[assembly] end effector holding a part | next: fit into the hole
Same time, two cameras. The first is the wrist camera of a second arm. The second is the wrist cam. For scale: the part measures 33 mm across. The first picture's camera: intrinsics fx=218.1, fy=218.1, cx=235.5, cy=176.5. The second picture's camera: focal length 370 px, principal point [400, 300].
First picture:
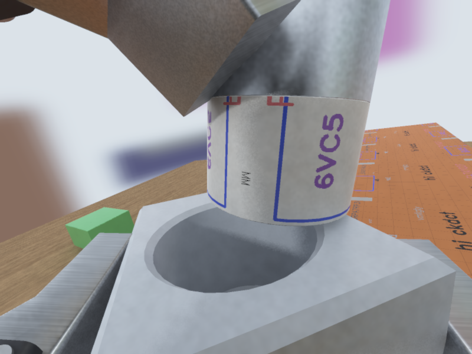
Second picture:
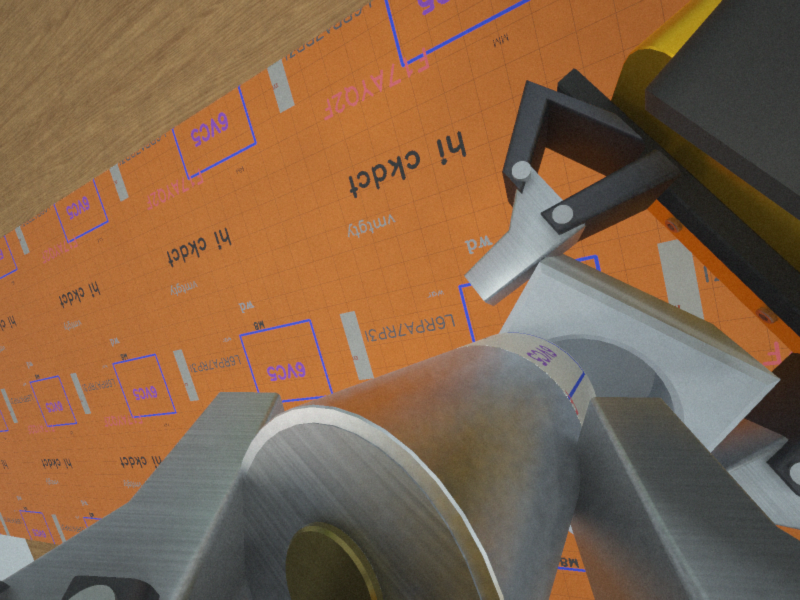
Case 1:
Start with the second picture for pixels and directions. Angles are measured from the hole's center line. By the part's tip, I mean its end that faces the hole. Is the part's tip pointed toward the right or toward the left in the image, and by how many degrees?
Toward the right, 7°
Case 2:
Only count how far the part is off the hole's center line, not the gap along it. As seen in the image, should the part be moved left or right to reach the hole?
Right
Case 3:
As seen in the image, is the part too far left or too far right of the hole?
Too far left
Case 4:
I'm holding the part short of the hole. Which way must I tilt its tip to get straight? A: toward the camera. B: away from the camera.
A
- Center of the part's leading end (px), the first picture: [274, 194]
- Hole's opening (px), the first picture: [233, 227]
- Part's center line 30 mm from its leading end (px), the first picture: [287, 58]
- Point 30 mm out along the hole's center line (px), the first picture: [211, 76]
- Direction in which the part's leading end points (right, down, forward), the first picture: [-0.04, 0.96, 0.28]
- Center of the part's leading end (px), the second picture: [518, 403]
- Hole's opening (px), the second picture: [583, 412]
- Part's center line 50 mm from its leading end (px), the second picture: [400, 520]
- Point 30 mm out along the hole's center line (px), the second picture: [579, 500]
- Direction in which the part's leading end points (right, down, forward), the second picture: [0.54, -0.04, 0.84]
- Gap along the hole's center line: 3.2 mm
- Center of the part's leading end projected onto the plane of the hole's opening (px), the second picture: [520, 397]
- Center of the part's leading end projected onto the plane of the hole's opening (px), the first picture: [275, 206]
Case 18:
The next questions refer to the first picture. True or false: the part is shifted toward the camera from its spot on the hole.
False
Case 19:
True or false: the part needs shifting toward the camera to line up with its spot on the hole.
True
